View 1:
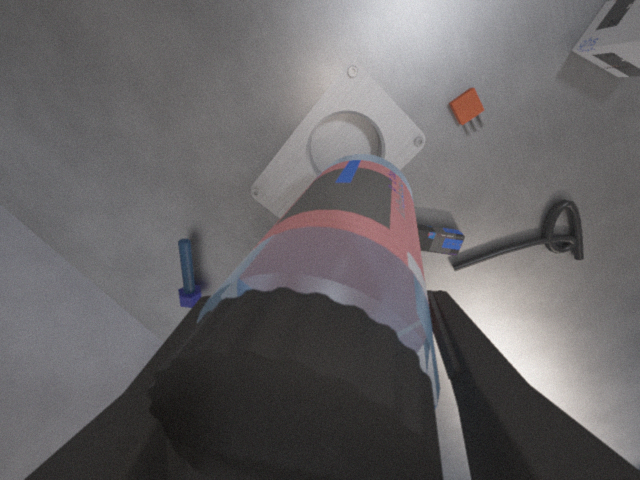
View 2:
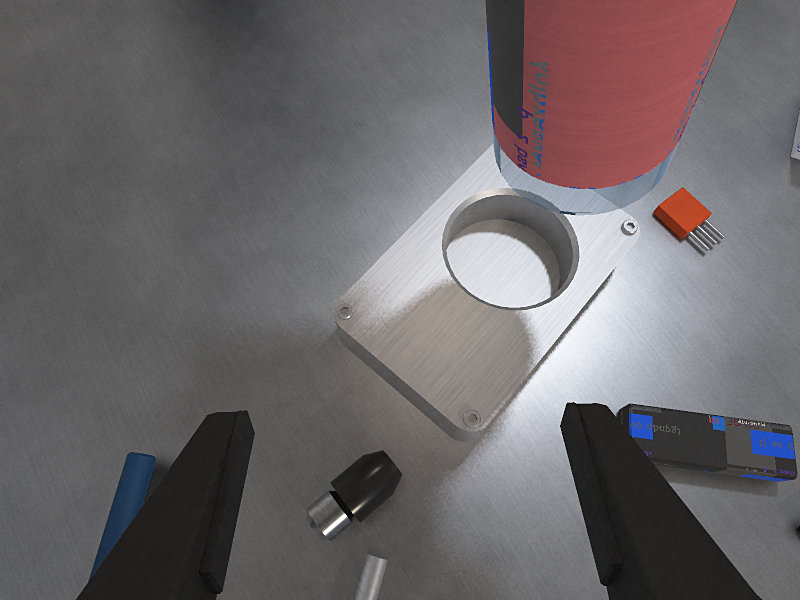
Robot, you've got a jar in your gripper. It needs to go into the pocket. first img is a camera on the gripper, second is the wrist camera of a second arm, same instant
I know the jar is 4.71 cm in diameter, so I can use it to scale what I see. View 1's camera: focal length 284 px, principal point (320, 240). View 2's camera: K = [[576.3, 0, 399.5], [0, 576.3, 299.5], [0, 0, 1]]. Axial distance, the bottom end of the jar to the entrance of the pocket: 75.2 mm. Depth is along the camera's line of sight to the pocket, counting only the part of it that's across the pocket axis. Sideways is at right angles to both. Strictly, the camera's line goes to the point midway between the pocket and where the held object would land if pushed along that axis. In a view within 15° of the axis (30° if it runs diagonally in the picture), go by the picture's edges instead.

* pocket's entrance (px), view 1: (345, 153)
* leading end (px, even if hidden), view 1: (360, 203)
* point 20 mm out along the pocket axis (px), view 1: (346, 160)
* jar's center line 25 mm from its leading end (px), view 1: (353, 225)
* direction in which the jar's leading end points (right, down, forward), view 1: [0.23, -0.46, 0.86]
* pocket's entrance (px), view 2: (510, 246)
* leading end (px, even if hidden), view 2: (580, 144)
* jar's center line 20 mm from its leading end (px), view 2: (588, 94)
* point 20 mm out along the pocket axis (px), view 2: (520, 221)
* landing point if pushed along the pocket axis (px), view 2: (524, 263)
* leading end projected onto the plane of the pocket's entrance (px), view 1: (351, 165)
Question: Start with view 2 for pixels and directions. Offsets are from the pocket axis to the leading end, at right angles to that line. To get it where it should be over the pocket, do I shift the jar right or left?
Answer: left
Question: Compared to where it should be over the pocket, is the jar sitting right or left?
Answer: right
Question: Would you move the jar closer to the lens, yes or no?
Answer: No
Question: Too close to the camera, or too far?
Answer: Too close.
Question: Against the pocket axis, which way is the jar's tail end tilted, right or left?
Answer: left
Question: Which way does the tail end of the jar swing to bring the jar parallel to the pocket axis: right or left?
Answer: right
